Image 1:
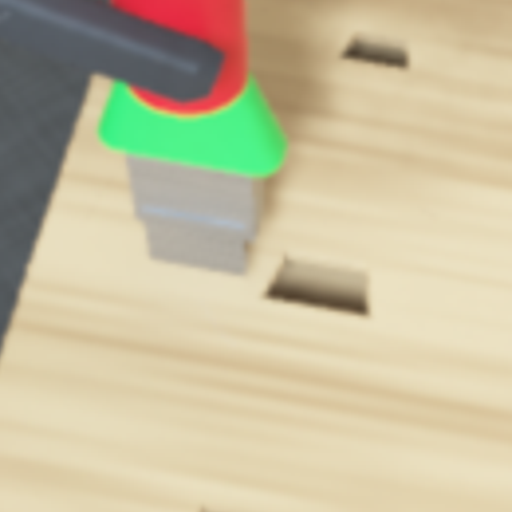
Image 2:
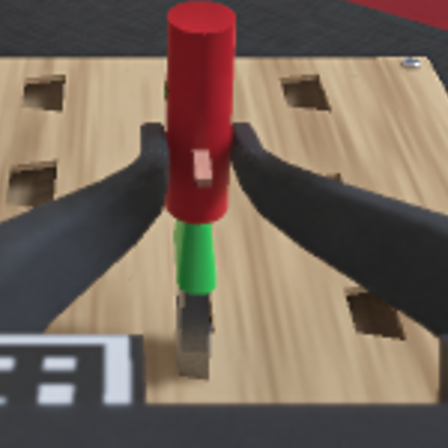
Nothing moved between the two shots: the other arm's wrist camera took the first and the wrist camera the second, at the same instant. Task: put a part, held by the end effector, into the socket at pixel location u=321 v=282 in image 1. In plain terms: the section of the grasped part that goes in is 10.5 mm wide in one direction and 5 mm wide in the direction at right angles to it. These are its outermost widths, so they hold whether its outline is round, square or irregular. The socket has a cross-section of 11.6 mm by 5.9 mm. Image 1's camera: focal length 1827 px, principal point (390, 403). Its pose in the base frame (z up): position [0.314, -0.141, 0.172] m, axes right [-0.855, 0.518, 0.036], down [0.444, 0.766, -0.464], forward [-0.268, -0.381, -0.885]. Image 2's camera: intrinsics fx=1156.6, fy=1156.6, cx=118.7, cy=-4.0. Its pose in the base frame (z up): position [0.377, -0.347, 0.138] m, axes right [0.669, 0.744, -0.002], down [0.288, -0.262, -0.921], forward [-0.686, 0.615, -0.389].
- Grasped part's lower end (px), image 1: (203, 250)
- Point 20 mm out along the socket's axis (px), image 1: (321, 172)
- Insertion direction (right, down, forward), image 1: [-0.04, 0.46, 0.89]
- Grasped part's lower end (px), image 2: (191, 359)
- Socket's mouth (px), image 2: (194, 310)
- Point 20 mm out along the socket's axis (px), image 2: (196, 213)
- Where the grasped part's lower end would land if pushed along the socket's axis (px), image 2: (191, 360)
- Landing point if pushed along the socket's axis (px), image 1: (203, 250)
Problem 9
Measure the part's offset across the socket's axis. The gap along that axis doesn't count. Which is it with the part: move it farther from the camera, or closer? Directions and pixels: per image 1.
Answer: Move it closer to the camera, 4.5 mm.
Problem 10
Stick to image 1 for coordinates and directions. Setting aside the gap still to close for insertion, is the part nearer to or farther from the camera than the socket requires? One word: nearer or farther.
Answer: farther
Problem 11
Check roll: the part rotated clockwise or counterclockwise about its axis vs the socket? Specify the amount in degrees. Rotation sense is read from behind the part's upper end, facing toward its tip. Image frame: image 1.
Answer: 0°
